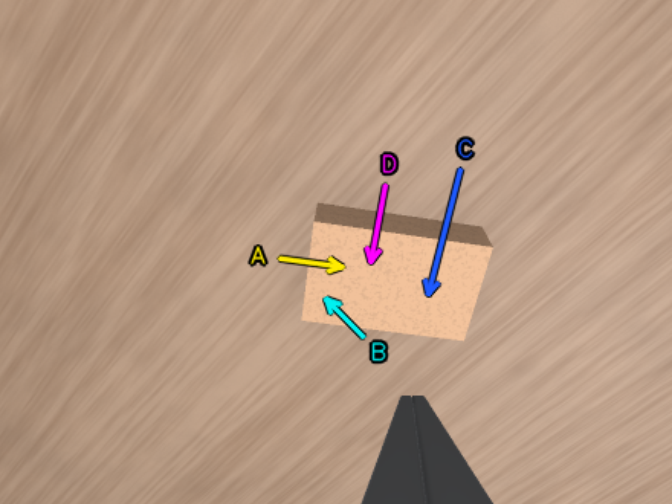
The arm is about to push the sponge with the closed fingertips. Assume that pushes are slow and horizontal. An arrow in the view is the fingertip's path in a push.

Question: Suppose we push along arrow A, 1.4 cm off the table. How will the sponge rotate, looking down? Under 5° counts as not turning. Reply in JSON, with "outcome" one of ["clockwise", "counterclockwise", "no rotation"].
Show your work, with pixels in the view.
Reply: The push goes from (280, 258) to (341, 266).
In the view, it goes mostly right.
The center of mass is at (392, 273).
The push's line passes through the center of mass.
Pushing right, through the center of mass, slides it with almost no turn.
Answer: {"outcome": "no rotation"}
